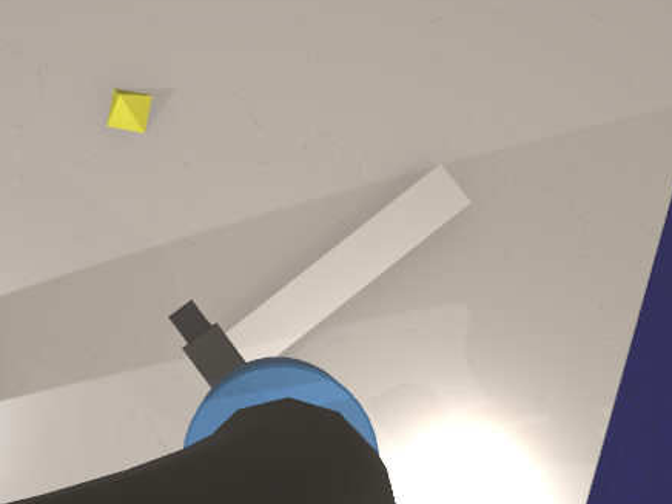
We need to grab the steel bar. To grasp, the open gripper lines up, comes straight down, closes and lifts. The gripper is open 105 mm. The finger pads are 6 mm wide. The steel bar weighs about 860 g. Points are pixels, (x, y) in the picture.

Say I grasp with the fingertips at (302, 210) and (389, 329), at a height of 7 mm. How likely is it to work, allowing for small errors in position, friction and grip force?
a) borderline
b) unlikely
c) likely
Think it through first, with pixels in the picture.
Way in: clear.
The fingers overlap it by 9 mm from their tips.
Width at the pads: 34 mm
Once gripped, the pads press on it head-on.
Weight: about 860 g
Center of mass: (346, 269), 1 mm horizontally from the middle of where it's gripped
The pads can hold that.
Answer: c
